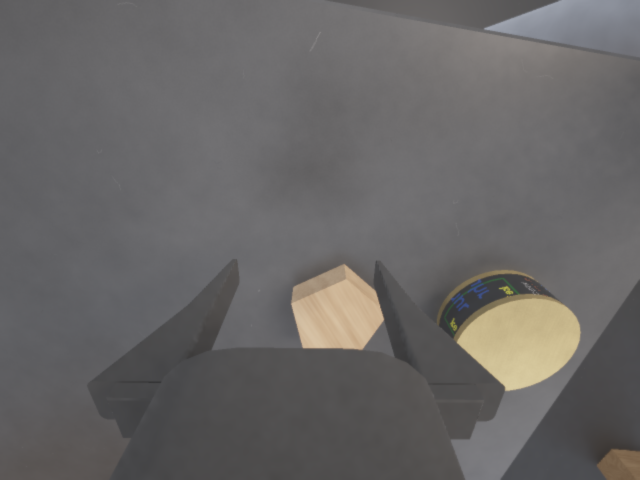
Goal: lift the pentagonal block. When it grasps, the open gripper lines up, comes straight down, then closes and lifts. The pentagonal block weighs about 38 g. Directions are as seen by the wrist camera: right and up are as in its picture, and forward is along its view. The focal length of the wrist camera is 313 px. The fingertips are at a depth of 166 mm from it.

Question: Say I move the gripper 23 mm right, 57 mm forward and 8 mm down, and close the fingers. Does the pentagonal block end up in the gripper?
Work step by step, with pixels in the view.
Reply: Open fingertips: (292, 273) and (393, 274)
Their height above the table: 8 mm
Way in: clear.
The fingers overlap it by 13 mm from their tips.
They meet a corner or a slope.
That's too steep for friction to hold.
Answer: No.
